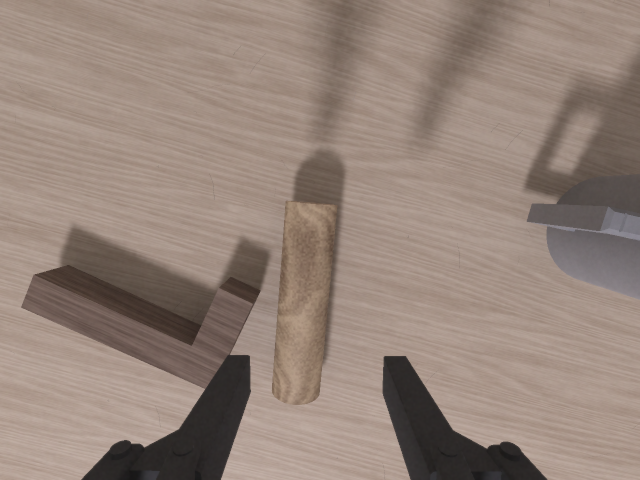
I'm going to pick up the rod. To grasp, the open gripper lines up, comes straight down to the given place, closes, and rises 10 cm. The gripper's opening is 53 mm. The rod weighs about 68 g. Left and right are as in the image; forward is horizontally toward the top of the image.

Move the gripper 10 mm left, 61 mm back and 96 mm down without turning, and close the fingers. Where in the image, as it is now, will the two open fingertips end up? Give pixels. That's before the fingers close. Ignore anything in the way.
[266, 382] and [341, 382]

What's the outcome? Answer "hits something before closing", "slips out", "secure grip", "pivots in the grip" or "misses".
secure grip

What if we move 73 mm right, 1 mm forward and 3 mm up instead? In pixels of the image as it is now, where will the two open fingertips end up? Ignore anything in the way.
[436, 376] and [570, 376]
